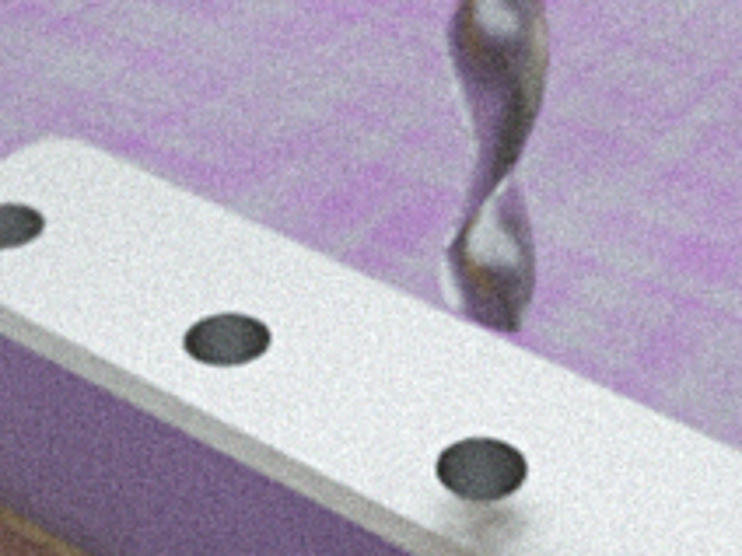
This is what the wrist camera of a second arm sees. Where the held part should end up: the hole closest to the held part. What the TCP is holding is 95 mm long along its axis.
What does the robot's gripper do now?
It's lined up and straight, so push it straight in.
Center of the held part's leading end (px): (485, 311)
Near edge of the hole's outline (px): (480, 501)
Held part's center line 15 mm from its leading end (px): (492, 150)
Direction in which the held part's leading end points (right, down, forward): [-0.10, 0.74, 0.67]
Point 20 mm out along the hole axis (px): (489, 285)
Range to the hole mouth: 14.2 cm
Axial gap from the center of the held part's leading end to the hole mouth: 17.6 mm
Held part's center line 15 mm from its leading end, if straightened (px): (491, 151)
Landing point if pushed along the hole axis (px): (479, 469)
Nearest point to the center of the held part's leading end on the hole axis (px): (488, 309)
